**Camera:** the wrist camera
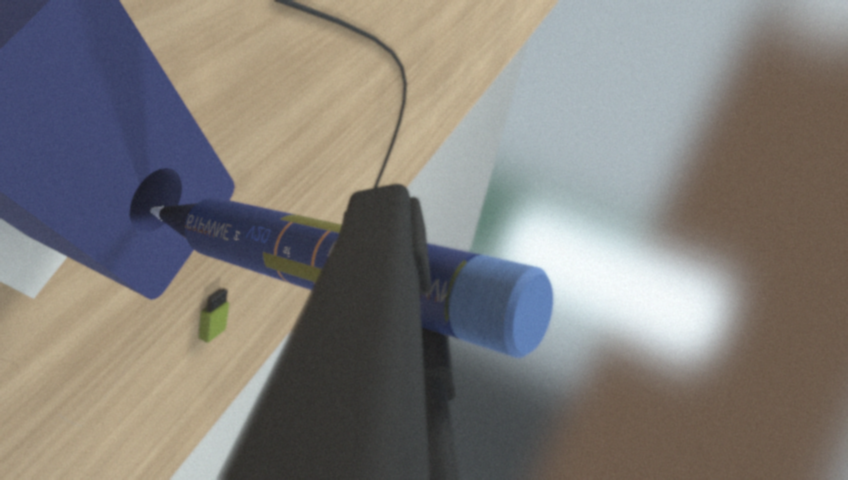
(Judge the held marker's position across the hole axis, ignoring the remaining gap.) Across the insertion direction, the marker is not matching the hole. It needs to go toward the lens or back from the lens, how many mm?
Back from the lens, 1.8 mm.

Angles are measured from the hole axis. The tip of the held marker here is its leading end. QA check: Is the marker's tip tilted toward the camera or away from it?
The tip is tilted 27° away from the camera.

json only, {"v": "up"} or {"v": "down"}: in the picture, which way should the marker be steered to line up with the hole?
{"v": "up"}

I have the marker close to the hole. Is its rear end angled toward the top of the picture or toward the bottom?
Top

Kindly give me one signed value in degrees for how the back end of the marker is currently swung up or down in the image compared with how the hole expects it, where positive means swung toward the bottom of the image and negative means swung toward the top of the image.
-5°
